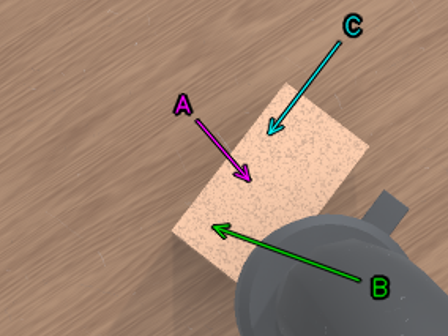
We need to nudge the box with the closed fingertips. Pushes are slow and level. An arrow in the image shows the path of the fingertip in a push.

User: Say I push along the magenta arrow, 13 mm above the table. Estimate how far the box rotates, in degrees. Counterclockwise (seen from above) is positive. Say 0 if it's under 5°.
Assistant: 0
